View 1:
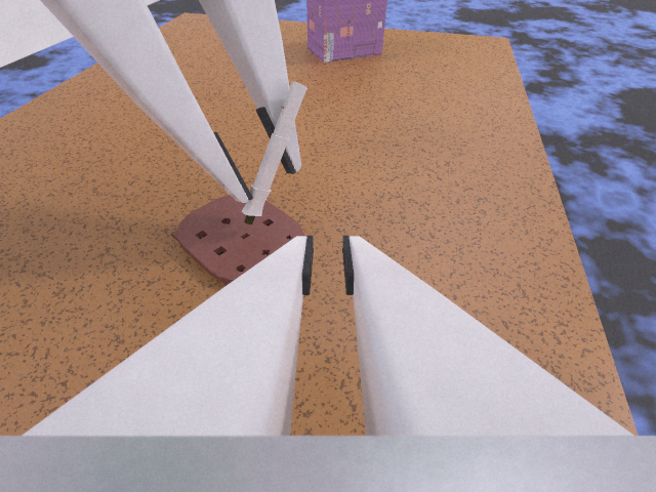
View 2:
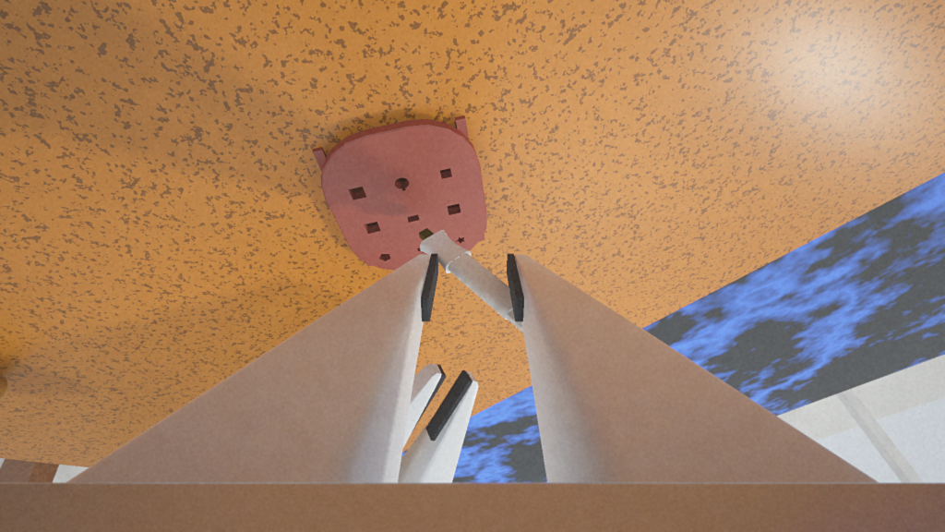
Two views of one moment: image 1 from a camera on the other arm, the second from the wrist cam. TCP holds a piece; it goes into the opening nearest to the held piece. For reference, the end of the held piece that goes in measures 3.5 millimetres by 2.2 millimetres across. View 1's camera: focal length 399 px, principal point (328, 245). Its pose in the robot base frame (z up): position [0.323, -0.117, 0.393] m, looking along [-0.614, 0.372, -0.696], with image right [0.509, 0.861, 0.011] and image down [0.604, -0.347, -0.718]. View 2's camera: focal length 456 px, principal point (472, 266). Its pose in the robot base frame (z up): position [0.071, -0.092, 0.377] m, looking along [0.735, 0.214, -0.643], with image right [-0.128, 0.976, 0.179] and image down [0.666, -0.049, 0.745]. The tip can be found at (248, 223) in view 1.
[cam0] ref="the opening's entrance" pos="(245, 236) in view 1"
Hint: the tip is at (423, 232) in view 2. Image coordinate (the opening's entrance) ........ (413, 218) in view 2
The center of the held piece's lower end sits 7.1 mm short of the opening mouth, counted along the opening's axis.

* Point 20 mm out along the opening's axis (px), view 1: (239, 203)
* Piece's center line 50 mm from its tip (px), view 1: (285, 123)
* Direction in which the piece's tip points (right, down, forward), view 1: [-0.39, 0.85, 0.34]
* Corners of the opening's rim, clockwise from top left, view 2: (406, 217), (418, 214), (419, 220), (408, 222)
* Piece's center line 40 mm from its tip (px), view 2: (505, 301)
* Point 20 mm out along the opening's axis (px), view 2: (419, 261)
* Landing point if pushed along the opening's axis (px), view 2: (420, 218)
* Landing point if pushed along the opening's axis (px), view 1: (250, 234)
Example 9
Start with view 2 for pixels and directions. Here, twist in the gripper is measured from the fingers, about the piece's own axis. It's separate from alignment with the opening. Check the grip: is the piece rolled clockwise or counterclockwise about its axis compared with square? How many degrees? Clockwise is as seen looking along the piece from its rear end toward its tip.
Hard to tell from this view: probably between 12° clockwise and 19° counterclockwise. I'd look again from closer, or from another side.
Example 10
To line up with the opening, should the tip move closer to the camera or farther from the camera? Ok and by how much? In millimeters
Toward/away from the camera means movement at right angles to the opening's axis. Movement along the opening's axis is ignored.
Closer, 0.3 mm
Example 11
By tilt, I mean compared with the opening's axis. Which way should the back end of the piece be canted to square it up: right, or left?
It should be canted left.
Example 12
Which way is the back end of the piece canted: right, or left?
It's canted right.
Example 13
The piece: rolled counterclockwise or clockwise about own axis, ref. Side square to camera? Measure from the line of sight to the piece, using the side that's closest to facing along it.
Clockwise
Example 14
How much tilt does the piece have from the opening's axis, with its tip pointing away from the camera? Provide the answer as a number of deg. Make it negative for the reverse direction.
+2
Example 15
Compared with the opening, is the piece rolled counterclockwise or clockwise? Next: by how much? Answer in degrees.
Unclear from this view: probably between 31° clockwise and 1° counterclockwise. I'd look again from closer, or from another side.
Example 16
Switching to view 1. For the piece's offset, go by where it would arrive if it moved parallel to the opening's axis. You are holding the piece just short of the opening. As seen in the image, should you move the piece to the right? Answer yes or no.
No
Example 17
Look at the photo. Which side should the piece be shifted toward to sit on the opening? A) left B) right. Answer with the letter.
A
